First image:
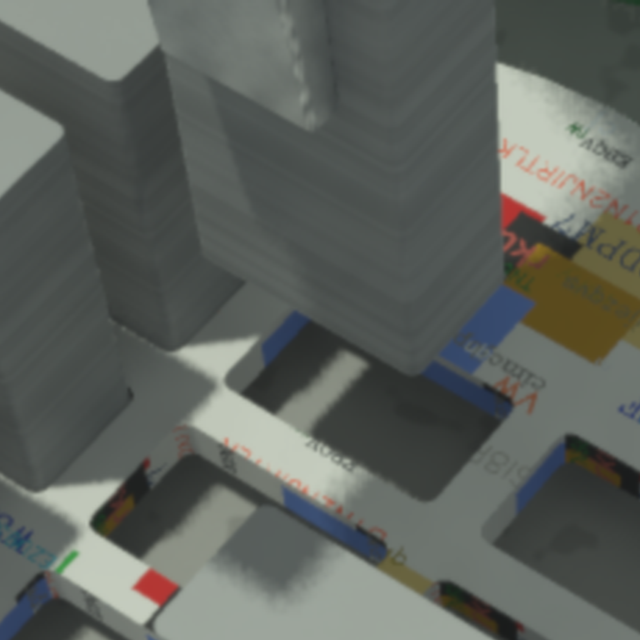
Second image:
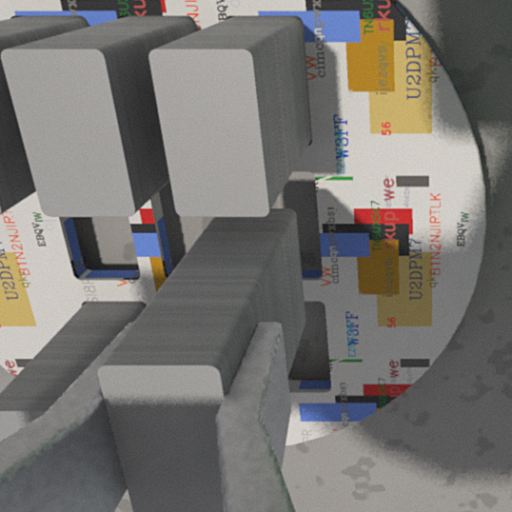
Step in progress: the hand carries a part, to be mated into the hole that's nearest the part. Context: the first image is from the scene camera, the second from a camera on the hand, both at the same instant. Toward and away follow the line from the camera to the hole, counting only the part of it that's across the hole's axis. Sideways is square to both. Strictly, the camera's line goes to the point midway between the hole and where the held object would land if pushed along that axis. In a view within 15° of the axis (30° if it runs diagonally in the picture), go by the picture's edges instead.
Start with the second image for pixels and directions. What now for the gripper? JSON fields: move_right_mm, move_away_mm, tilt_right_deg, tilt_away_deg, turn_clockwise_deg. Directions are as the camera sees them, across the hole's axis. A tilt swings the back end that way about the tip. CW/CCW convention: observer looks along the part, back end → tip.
{"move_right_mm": 0.0, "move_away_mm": 0.1, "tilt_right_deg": 0, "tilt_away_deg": 0, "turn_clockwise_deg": 0}

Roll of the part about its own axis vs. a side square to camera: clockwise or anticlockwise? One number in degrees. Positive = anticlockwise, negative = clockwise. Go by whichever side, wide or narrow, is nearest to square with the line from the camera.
29

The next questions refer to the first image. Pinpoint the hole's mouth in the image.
(368, 392)

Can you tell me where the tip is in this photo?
(352, 264)

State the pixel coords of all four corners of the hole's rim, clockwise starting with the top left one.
(311, 282), (520, 402), (428, 507), (217, 382)

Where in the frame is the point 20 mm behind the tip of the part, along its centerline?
(337, 133)

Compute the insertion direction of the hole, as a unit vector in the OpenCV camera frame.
[0.01, 0.48, 0.88]

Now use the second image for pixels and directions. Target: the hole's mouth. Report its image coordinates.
(284, 228)

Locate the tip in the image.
(263, 269)

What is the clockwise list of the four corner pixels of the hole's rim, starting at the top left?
(242, 171), (314, 171), (323, 280), (256, 280)

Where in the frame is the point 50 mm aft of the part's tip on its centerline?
(185, 426)

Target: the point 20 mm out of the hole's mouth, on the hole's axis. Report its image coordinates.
(266, 264)

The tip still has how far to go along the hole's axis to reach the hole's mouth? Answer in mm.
22 mm

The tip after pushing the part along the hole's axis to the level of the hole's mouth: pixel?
(284, 227)

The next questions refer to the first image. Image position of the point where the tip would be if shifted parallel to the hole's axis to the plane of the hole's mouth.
(367, 392)
